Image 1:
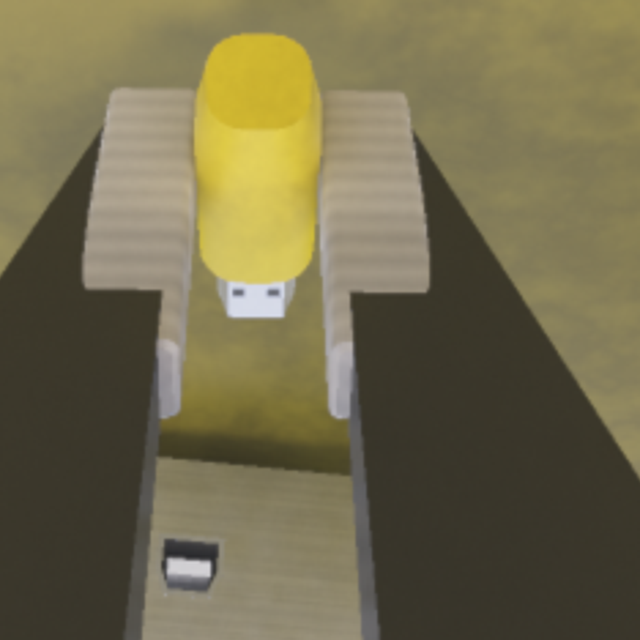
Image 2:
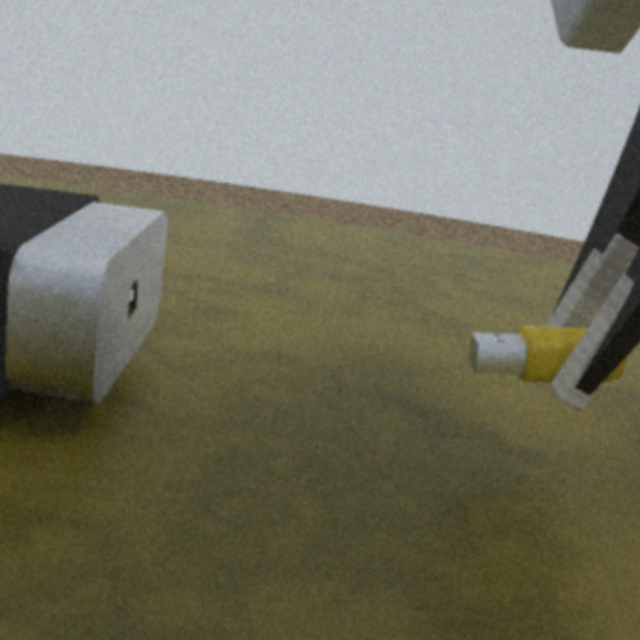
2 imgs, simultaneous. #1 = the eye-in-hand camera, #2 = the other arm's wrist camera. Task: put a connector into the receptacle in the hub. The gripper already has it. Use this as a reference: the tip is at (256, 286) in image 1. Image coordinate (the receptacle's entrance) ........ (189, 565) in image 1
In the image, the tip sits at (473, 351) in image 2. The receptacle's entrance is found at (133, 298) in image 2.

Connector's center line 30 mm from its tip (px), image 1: (258, 129)
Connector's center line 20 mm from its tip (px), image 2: (553, 354)
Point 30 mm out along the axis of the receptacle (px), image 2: (257, 317)
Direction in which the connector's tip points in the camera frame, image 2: [-1.00, -0.05, 0.08]
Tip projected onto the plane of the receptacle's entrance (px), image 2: (130, 299)
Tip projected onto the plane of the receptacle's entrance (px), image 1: (206, 570)
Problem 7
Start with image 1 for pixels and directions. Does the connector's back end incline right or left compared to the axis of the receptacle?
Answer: Left
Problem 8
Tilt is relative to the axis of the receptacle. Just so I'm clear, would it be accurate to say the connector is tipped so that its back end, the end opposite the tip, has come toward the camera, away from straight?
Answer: Yes
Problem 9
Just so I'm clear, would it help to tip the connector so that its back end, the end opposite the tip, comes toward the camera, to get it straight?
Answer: No
